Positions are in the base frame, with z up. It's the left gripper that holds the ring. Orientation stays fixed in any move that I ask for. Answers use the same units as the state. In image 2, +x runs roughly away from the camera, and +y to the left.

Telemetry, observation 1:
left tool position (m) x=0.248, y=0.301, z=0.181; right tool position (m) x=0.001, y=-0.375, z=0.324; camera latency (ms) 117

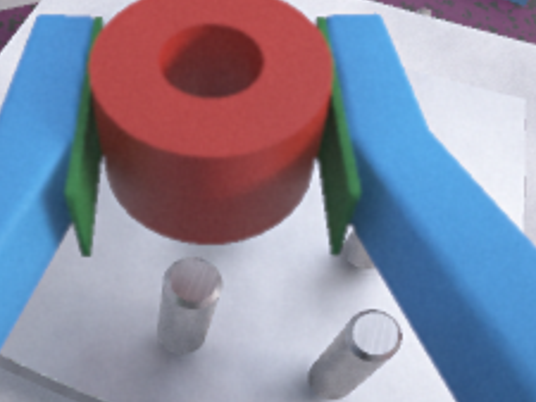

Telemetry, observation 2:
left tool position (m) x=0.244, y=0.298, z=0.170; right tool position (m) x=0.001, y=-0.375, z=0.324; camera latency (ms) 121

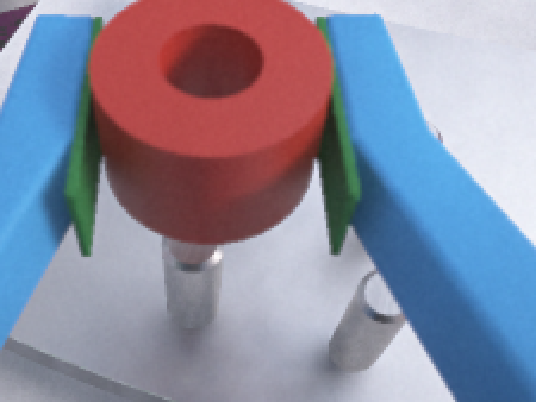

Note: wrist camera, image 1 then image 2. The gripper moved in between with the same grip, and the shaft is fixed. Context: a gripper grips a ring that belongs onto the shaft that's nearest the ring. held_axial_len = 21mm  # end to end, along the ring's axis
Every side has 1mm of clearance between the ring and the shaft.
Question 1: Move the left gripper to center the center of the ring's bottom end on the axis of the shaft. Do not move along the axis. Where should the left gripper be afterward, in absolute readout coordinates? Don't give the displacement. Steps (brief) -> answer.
Now at x=0.244, y=0.298, z=0.170
Move by x=0.000, y=0.003, z=0.000
x: 0.244 + 0.000 = 0.244
y: 0.298 + 0.003 = 0.301
z: 0.170 + 0.000 = 0.170
Final answer: x=0.244, y=0.301, z=0.170
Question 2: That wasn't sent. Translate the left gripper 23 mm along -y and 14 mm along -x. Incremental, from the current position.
x=-0.014, y=-0.023, z=0.000
